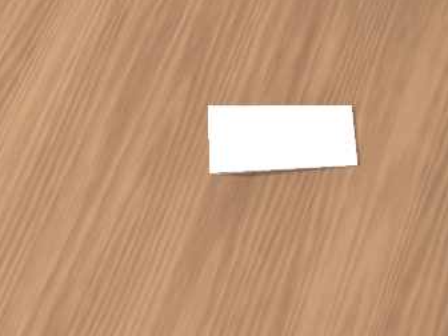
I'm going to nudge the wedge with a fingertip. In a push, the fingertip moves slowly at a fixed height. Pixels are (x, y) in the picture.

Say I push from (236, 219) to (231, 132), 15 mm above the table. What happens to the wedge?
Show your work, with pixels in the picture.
In the picture, it goes mostly up.
The center of mass is at (266, 139).
The push's line passes left of the center of mass.
Pushing up, left of the center of mass, turns it clockwise.
Answer: It slides, and turns clockwise by about 50° (seen from above).
